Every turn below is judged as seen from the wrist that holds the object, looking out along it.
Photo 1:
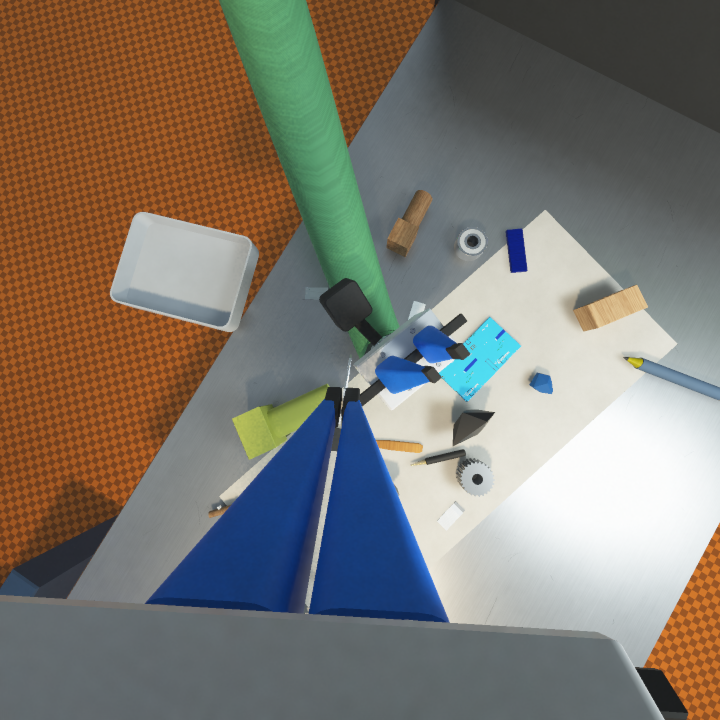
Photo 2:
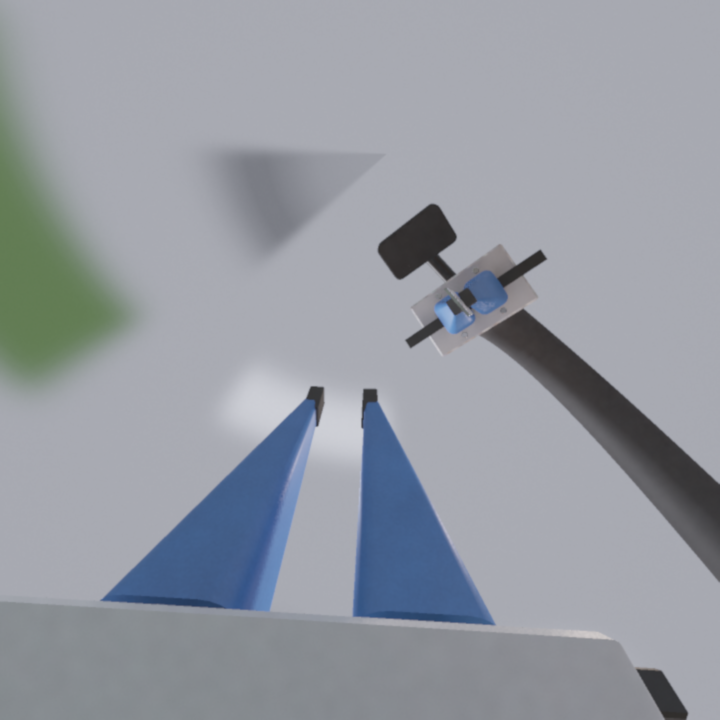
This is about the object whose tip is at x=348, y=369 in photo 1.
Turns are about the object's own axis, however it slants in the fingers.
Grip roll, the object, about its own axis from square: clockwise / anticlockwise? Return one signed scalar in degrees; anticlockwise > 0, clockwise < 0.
-7
